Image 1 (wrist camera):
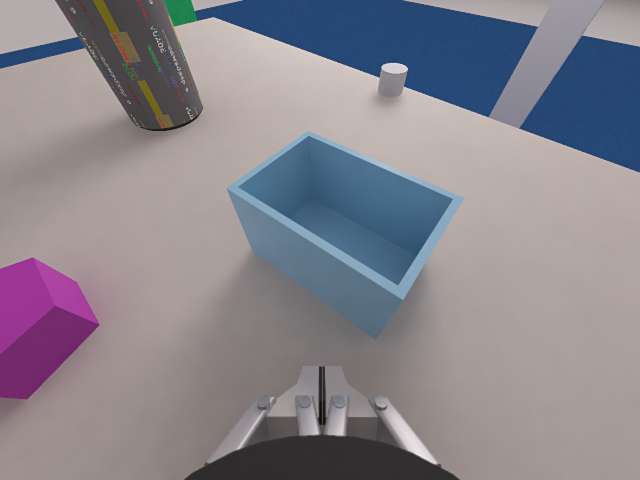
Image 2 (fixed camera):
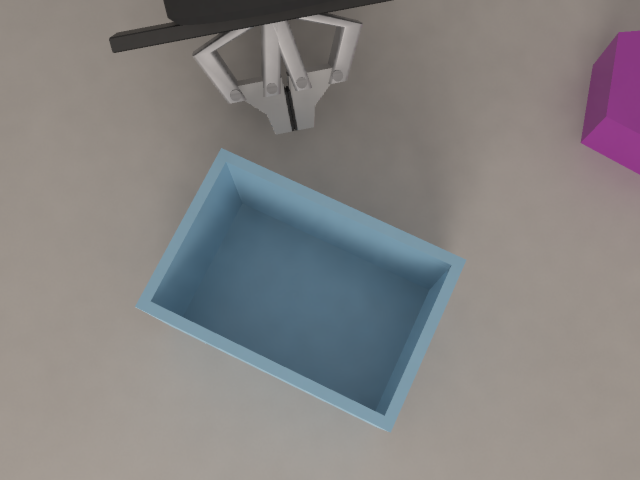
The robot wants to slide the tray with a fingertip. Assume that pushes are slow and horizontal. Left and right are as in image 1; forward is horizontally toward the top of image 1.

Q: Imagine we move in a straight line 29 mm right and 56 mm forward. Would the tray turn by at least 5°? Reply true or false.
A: true

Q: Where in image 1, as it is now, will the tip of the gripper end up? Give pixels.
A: [371, 268]

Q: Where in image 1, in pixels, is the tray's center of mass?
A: [339, 233]

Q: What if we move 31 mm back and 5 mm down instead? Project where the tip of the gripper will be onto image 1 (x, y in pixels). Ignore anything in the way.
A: [322, 467]

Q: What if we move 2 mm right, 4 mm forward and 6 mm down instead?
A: [326, 369]
